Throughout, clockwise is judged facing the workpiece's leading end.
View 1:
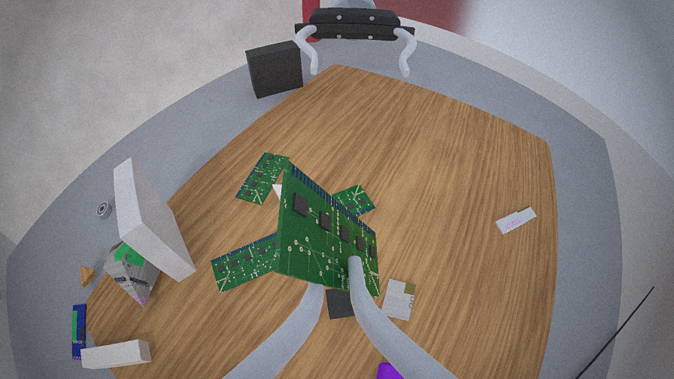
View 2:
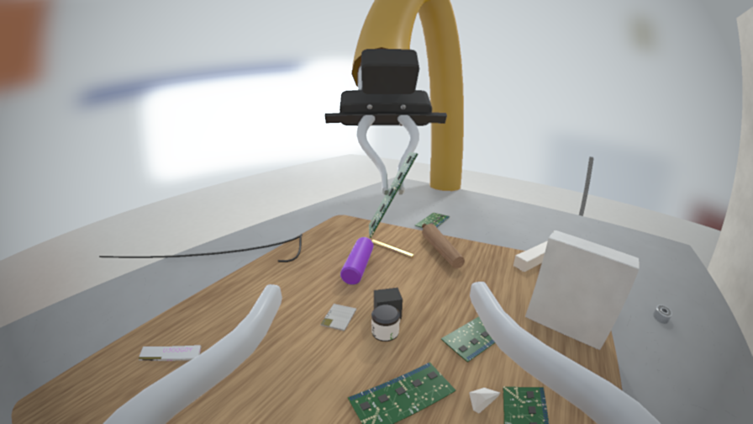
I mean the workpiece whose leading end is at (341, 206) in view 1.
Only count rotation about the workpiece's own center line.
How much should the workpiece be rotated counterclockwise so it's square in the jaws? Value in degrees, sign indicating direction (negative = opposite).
29
